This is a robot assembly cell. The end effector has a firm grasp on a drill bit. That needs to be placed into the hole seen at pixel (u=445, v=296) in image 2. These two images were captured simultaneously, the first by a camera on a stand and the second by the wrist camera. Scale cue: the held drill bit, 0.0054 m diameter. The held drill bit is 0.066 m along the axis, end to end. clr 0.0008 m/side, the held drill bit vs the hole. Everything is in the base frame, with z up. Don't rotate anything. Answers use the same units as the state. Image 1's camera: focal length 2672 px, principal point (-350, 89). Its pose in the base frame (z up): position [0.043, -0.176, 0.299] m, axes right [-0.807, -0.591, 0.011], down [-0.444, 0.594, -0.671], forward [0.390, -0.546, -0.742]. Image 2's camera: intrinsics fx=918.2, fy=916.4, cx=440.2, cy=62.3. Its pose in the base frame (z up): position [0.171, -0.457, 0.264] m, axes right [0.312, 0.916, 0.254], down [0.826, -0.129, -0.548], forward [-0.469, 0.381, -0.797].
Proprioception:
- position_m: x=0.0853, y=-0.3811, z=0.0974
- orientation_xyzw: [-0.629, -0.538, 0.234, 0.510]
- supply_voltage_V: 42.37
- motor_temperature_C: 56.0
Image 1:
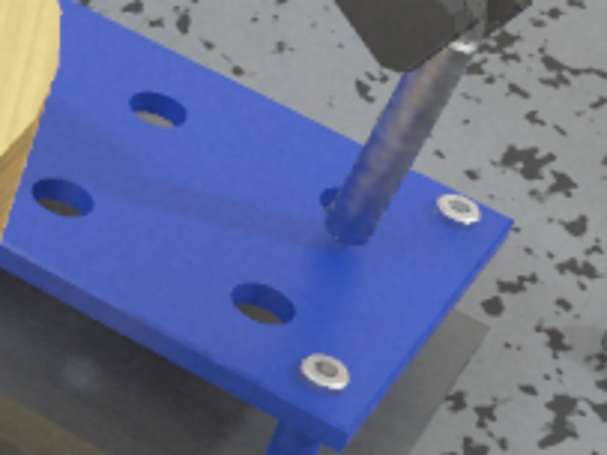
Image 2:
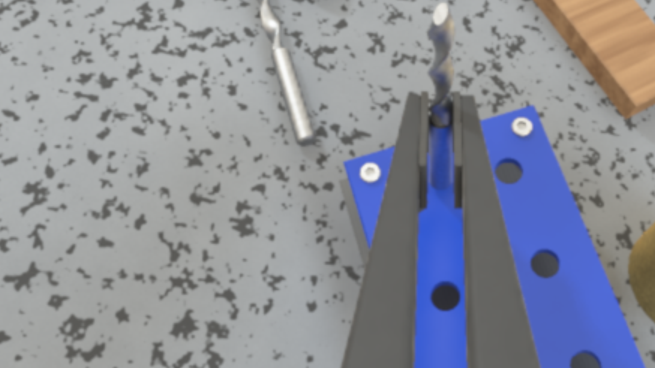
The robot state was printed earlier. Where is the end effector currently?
x=0.0853, y=-0.3811, z=0.0974
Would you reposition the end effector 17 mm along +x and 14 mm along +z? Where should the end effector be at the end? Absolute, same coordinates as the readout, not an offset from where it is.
x=0.1023, y=-0.3811, z=0.1114
